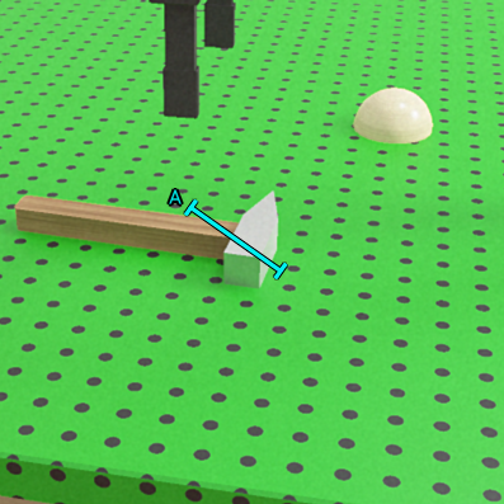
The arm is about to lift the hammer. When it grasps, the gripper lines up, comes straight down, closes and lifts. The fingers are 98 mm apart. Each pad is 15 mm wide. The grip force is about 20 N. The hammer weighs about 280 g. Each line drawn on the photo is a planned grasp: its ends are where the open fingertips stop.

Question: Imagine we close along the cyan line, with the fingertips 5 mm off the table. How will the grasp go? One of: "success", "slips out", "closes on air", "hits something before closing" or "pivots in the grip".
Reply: success
